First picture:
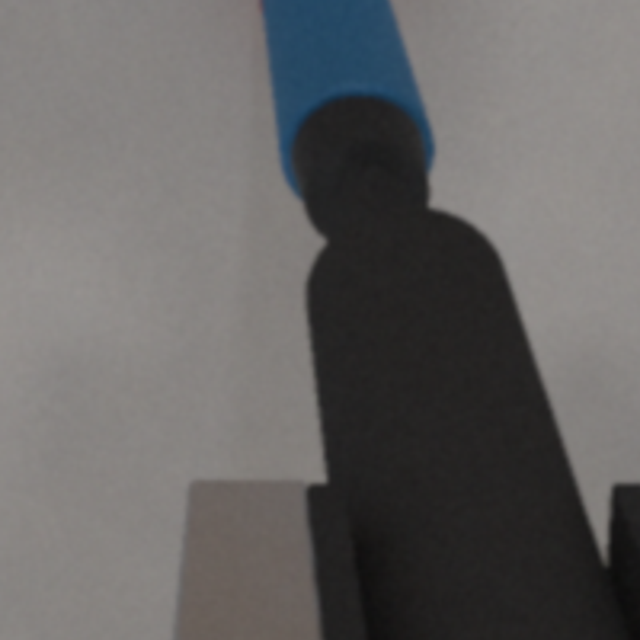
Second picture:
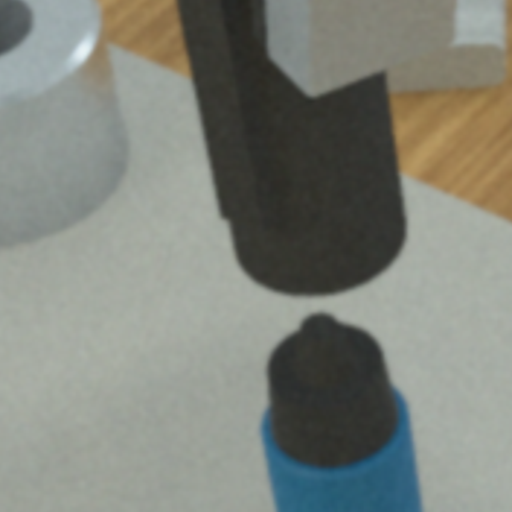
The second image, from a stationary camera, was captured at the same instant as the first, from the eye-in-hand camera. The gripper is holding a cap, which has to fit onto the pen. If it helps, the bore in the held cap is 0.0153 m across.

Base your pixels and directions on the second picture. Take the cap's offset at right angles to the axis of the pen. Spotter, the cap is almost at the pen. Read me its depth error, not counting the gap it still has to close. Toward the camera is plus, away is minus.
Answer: +1 mm
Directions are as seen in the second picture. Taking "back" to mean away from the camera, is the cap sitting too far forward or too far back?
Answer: too far forward
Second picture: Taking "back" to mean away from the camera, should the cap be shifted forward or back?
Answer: back
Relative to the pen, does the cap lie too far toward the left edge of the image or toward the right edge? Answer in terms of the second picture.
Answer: It lies too far toward the right edge.
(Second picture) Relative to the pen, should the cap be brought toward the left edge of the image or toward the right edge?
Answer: It should be brought toward the left edge.
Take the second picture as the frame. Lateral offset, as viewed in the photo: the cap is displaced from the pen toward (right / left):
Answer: Right
